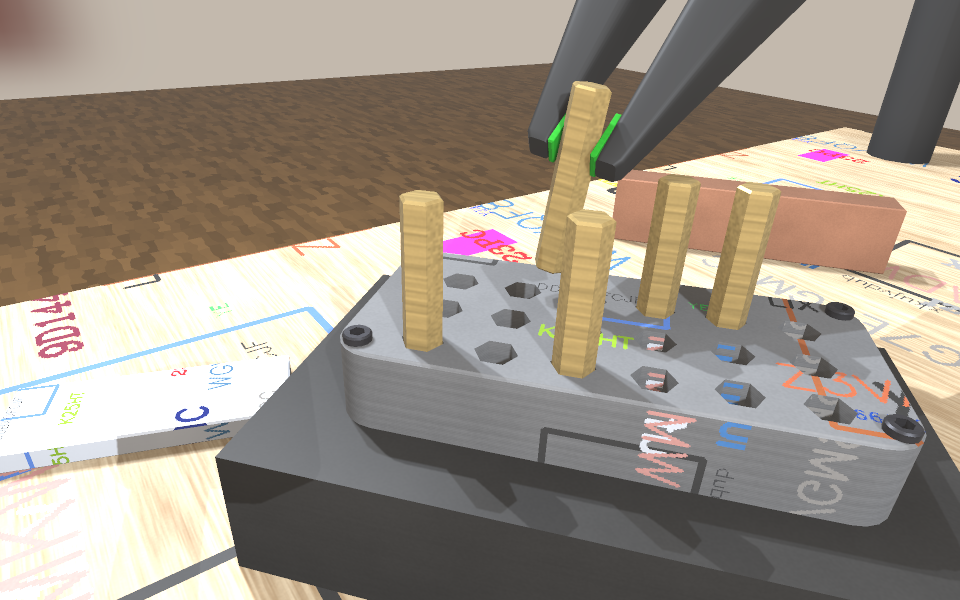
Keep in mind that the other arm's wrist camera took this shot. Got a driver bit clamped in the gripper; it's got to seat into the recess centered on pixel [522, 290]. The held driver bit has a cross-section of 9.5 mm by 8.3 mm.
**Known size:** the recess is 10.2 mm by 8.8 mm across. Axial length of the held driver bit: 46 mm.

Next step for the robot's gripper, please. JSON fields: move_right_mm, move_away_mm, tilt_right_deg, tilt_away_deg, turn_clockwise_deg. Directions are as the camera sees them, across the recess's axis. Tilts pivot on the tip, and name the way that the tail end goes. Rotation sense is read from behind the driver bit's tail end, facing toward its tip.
{"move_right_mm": -6.8, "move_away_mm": 0.9, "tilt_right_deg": -7, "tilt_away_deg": 0, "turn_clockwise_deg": -15}
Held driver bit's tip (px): (550, 266)
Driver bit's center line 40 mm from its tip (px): (586, 111)
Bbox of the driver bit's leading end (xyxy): [536, 260, 564, 273]
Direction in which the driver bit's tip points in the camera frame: [-0.15, 0.86, 0.48]
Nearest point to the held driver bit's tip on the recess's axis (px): (524, 263)
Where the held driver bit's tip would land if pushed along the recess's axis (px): (548, 294)
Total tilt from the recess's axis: 7°
